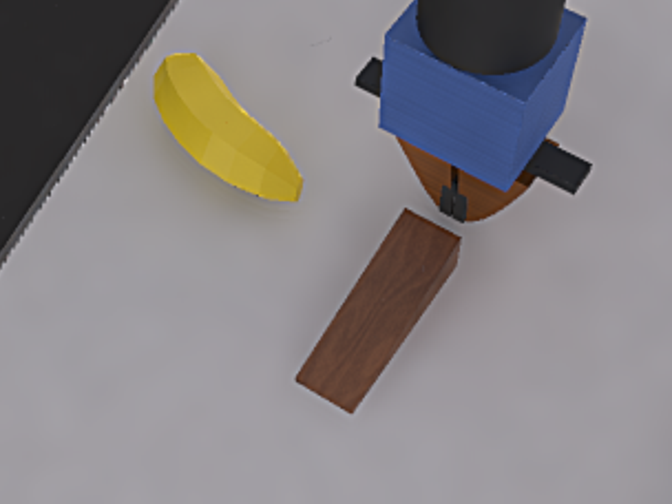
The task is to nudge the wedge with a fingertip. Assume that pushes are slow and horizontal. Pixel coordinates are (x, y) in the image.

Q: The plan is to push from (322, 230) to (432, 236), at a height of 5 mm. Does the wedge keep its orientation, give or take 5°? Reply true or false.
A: false

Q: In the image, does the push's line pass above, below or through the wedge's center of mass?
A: Above it

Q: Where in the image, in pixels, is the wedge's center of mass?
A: (392, 294)

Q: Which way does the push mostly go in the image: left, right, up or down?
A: right
